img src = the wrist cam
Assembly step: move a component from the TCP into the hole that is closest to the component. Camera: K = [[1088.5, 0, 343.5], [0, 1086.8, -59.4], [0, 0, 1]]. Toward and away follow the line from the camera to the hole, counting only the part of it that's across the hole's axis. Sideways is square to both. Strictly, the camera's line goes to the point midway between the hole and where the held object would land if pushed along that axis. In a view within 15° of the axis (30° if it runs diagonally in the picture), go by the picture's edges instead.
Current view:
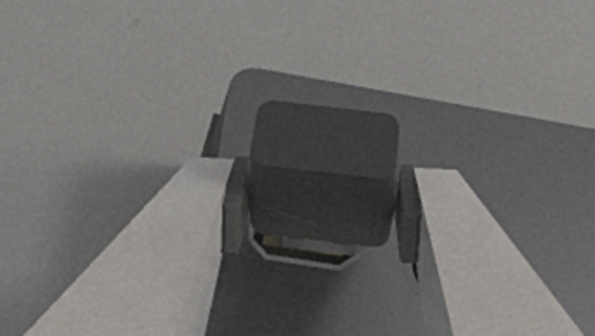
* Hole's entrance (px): (304, 243)
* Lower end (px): (320, 236)
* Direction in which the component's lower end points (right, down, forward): [-0.04, 0.61, 0.79]
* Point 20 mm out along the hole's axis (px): (338, 178)
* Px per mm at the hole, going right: 7.3
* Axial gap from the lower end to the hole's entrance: 1 mm
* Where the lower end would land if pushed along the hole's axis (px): (318, 240)
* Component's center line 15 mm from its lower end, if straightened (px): (346, 188)

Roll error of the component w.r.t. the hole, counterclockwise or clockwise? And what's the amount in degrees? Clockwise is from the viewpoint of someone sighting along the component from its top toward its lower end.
3° clockwise

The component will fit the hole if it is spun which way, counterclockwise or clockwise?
counterclockwise

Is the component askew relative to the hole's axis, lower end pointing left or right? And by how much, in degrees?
10° right

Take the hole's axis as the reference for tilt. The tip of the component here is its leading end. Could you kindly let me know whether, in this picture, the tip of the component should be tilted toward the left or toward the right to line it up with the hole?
The tip should be tilted toward the left.

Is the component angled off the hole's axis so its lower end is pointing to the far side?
Yes

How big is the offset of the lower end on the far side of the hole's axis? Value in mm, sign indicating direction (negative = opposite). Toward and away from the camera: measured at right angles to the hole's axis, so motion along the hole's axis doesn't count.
+1
